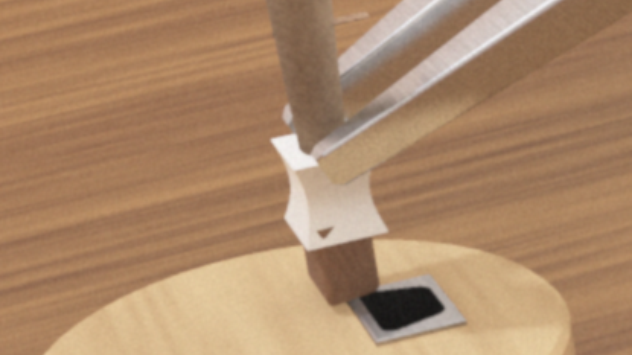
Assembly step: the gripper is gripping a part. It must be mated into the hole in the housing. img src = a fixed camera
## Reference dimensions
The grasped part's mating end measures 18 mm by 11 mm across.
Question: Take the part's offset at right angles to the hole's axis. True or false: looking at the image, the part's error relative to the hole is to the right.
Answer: False
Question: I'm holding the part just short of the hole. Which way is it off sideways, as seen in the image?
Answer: Left.
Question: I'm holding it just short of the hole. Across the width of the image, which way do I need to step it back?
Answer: To the right.
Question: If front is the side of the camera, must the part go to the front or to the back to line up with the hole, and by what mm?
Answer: To the front, 14 mm.
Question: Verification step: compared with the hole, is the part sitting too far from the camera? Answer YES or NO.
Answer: YES
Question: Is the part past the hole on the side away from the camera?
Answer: Yes
